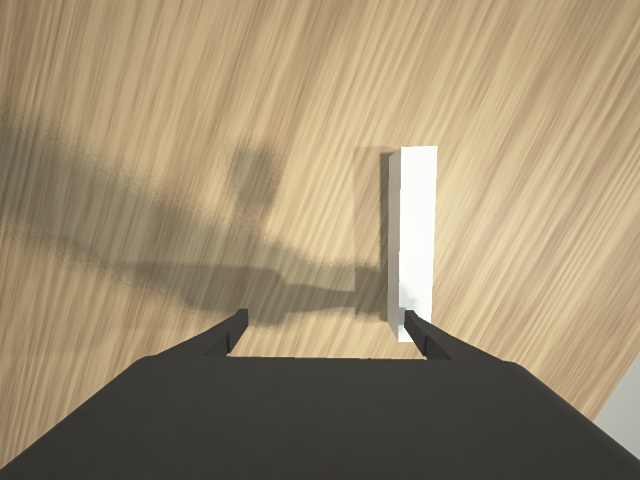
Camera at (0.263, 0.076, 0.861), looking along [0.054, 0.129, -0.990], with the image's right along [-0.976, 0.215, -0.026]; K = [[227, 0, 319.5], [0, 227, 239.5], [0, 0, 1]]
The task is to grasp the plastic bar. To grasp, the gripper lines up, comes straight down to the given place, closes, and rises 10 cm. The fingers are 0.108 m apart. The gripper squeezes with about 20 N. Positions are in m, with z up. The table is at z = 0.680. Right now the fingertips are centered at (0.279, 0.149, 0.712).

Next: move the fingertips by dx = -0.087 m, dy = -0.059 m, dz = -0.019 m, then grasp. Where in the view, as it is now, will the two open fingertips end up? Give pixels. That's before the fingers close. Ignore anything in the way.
(351, 207) and (502, 207)

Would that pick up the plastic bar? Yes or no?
Yes
